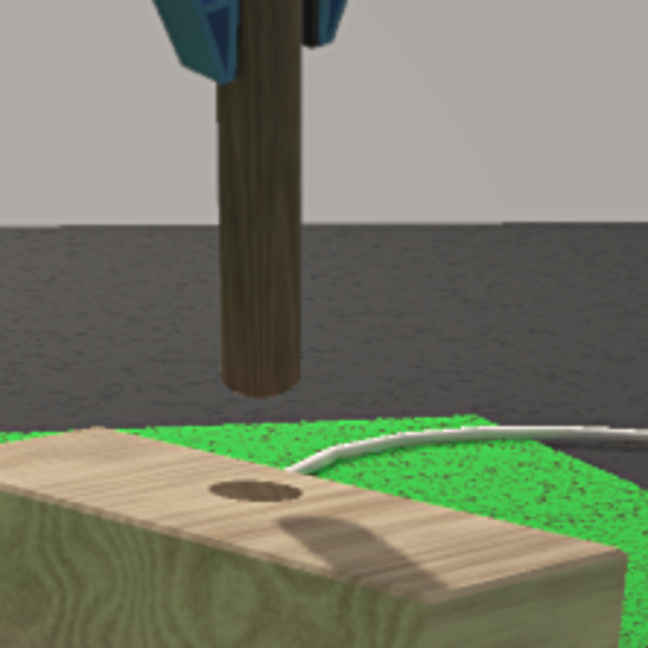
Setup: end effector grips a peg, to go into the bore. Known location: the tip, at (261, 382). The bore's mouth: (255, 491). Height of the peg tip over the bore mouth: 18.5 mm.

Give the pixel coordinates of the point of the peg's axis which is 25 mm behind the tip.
(260, 248)

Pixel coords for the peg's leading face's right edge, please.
(293, 381)

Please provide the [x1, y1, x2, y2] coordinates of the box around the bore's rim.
[208, 480, 303, 501]

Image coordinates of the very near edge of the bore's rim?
(254, 501)

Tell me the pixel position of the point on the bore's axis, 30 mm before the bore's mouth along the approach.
(267, 314)

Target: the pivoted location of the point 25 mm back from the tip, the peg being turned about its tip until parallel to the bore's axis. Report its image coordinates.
(271, 231)

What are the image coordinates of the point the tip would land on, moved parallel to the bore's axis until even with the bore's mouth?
(253, 490)

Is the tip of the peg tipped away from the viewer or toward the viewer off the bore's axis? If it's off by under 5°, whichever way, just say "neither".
away

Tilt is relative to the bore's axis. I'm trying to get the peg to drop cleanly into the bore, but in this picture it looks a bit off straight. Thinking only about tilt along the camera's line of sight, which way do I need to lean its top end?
Away from the camera

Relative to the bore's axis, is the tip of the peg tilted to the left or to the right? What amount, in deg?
4° right

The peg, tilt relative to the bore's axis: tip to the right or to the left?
right
